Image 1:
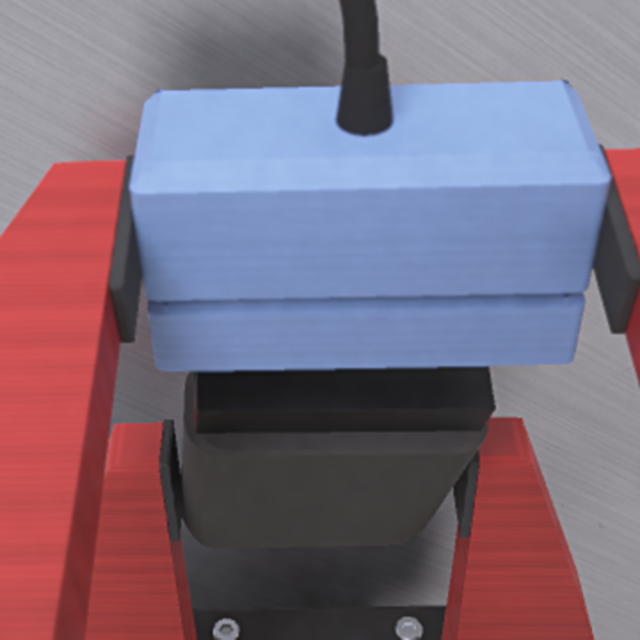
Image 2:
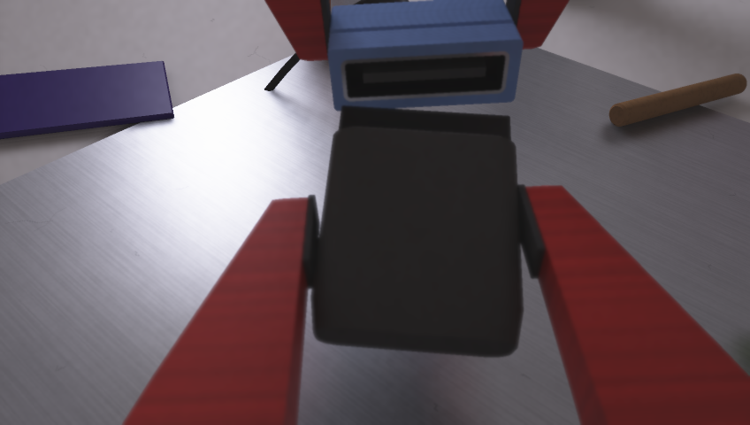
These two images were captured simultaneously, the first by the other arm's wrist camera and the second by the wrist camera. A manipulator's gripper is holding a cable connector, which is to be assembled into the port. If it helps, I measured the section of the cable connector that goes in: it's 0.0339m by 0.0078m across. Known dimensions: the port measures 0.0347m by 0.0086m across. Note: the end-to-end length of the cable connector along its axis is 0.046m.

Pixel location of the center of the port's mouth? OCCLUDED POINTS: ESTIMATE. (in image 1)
[359, 313]
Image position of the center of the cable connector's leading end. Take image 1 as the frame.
[345, 378]
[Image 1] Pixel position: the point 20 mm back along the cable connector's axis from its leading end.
[323, 443]
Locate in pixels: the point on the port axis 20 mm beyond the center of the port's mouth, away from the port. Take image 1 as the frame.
[356, 439]
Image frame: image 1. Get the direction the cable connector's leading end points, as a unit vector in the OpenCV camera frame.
[0.08, -0.54, -0.84]
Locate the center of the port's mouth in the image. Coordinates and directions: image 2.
[424, 77]
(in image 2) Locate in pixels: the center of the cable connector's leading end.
[423, 121]
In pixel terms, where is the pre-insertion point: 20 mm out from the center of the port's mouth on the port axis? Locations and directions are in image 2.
[433, 130]
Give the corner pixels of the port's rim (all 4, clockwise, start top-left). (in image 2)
[344, 63], [506, 54], [501, 90], [347, 98]
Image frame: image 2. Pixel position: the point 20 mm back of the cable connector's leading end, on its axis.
[419, 206]
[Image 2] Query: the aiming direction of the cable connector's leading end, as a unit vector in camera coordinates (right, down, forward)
[0.08, -0.89, 0.45]
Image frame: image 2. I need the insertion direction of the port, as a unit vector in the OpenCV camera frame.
[-0.02, -0.70, 0.72]
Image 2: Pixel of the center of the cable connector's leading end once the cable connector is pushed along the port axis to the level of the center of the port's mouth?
[419, 88]
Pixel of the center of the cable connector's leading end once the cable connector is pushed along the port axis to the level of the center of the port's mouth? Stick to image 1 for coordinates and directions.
[346, 295]
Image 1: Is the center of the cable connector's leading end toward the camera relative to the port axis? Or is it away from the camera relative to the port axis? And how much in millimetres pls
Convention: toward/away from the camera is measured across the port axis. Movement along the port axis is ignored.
3 mm away
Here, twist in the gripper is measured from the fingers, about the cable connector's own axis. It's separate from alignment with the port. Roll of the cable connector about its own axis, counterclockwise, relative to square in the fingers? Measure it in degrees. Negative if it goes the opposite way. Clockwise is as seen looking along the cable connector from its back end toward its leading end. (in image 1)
-2
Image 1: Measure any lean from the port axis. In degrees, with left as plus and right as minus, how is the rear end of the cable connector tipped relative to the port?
+8°
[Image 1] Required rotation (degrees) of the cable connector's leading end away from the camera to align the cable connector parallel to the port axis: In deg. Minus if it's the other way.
18
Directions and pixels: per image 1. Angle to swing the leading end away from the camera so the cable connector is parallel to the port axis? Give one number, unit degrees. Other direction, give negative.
18
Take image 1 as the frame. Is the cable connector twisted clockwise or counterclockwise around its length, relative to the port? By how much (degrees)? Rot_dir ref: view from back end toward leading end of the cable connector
3° clockwise
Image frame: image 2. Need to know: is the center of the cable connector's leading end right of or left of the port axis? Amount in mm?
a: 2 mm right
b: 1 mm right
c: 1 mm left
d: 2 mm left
d
